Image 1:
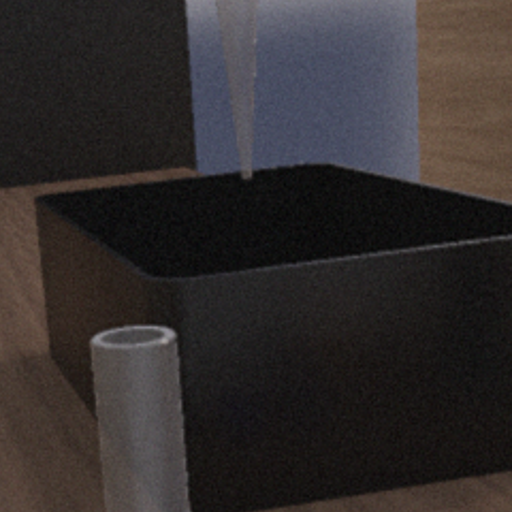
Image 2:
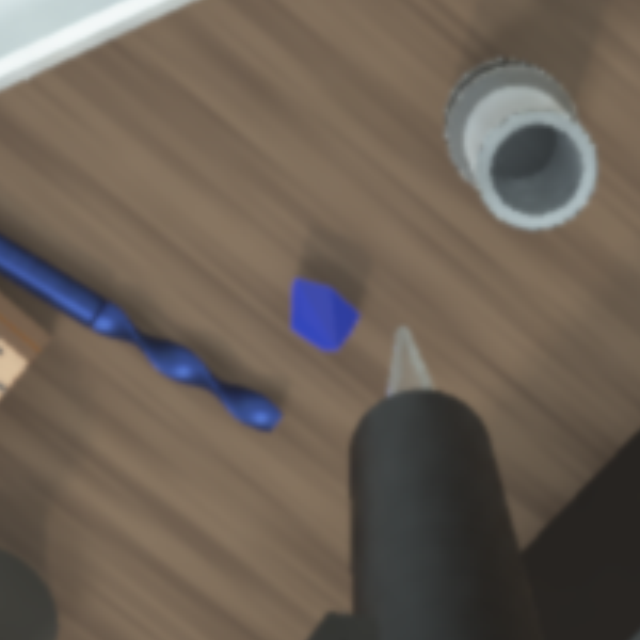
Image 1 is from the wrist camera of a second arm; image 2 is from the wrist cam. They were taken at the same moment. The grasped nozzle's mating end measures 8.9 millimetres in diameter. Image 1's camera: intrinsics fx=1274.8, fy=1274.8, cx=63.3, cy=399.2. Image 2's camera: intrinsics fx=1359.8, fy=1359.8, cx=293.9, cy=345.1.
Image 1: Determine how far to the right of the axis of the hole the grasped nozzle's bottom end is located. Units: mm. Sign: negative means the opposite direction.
27.0

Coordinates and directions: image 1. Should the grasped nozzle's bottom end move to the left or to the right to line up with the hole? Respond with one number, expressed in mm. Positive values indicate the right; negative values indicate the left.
-27.0

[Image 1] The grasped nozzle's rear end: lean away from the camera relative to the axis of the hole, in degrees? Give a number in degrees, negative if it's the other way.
5

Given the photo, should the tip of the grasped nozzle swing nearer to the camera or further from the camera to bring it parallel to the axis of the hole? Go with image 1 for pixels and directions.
Further

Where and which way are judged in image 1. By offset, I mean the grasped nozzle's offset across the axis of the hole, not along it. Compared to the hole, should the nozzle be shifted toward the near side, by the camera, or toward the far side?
Toward the near side, 2.6 mm.
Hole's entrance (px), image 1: (132, 336)
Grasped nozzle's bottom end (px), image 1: (246, 178)
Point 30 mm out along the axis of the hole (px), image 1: (121, 200)
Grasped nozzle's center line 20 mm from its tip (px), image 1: (241, 82)
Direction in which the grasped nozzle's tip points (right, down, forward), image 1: [0.09, 0.98, 0.19]
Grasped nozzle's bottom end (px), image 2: (402, 332)
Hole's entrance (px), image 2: (536, 170)
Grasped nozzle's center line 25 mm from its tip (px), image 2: (412, 401)
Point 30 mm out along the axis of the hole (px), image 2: (556, 201)
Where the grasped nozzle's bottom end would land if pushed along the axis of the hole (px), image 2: (403, 281)
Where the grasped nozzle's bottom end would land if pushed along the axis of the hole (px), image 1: (255, 324)

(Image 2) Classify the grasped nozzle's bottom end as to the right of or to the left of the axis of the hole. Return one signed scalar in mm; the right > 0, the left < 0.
-20.2

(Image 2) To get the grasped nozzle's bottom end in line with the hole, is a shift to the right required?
Yes
